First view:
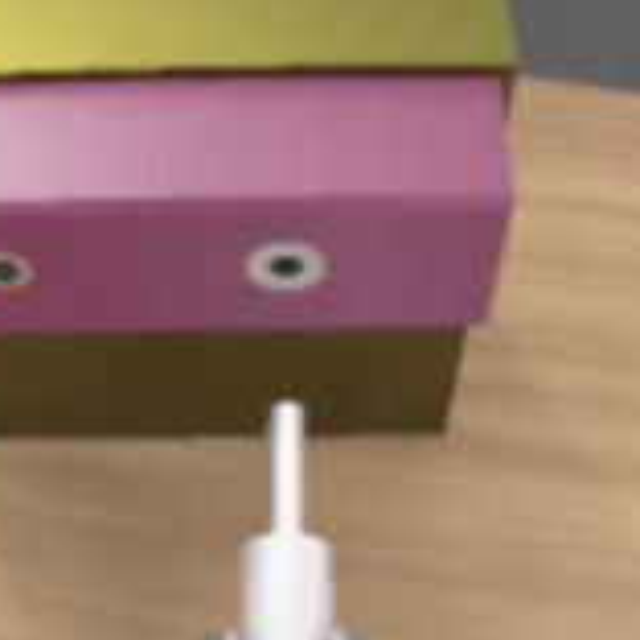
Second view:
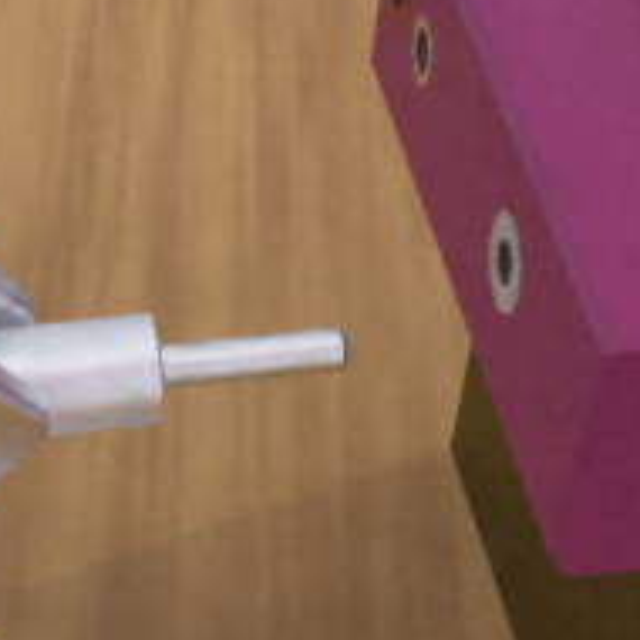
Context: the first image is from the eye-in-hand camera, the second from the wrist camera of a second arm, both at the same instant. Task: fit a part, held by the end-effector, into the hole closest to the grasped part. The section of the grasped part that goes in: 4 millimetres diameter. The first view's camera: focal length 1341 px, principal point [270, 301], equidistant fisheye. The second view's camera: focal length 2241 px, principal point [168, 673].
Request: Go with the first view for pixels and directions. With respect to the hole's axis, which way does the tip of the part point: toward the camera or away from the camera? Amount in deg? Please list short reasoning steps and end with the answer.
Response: Tip at [286, 407]
20 mm back along its center line: [285, 567]
If it were straight, that would be at [289, 561]
The difference has a component of 6.1 px away from the camera
At about 3.62 px/mm, that's 6.1 / 3.62 = 1.7 mm
Its rear end leans asin(1.7 / 20) = 5° that way, so its tip points toward the camera
So: 5° toward

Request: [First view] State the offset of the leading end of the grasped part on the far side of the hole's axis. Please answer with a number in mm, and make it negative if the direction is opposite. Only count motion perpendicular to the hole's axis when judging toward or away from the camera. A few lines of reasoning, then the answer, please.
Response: The first view: tip at [286, 407], hole at [285, 266]
The second view: tip at [346, 348], hole at [504, 262]
Let g be the gap along the axis, d the offset away from the first view's camera, and s the offset to the right in the first view
s ≈ -0.2 mm
In the first view it looks 16.6 mm out along the axis: 0.8 g + 0.6 d = 16.6
In the second view it looks 7.2 mm across the axis (down is positive): 0.79 d + 0.62 s = 7.2
Solving: g = 13.8 mm, d = 9.3 mm
So: 9.3
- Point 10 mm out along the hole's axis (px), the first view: [287, 337]
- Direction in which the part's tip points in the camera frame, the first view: [0.01, -0.86, 0.50]
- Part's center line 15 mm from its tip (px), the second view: [187, 365]
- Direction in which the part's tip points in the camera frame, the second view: [0.99, -0.11, 0.06]
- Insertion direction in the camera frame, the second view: [0.99, -0.07, 0.14]
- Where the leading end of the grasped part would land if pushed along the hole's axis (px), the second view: [488, 340]
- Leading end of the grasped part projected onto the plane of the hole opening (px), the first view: [284, 311]

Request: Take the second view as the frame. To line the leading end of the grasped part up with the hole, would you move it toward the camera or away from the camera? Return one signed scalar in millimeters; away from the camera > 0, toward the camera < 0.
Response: -6.0

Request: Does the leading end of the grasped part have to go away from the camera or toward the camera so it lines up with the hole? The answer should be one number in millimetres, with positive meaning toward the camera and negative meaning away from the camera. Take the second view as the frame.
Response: 6.0
